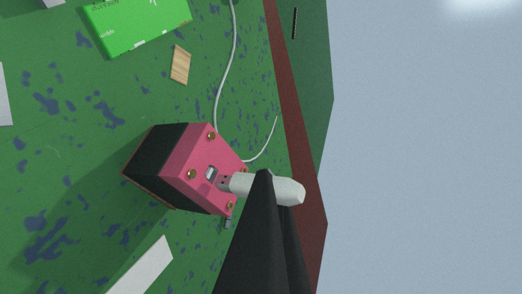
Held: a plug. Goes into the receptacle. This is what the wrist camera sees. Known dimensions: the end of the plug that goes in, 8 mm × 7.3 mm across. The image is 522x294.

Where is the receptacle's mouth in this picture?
(211, 173)

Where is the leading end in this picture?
(219, 181)

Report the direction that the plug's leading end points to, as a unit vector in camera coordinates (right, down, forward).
[-0.84, -0.03, 0.55]

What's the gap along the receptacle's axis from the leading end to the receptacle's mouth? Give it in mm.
5.6 mm

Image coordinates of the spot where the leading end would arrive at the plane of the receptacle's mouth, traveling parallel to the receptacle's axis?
(212, 181)

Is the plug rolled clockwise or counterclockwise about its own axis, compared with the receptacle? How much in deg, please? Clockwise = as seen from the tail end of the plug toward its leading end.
0°

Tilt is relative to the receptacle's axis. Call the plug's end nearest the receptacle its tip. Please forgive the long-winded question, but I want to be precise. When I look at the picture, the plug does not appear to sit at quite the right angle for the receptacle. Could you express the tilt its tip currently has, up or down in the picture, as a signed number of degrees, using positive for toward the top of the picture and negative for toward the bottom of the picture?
+2°
